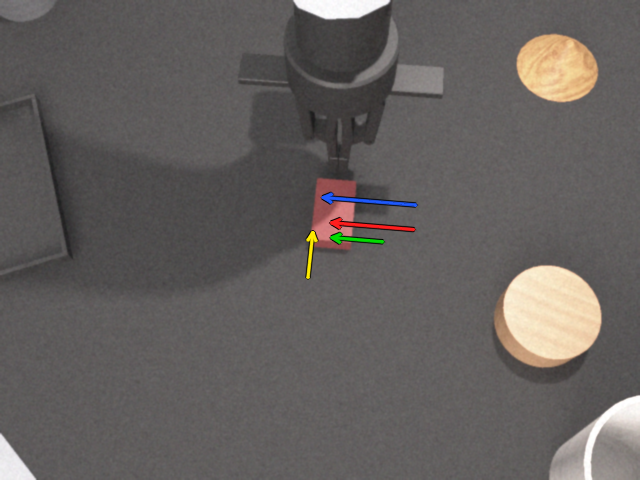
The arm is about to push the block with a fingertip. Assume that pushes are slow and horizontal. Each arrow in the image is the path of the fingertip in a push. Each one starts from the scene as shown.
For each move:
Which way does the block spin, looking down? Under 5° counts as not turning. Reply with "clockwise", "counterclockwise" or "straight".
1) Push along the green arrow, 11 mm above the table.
clockwise
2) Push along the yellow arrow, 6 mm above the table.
clockwise
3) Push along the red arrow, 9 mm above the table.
clockwise
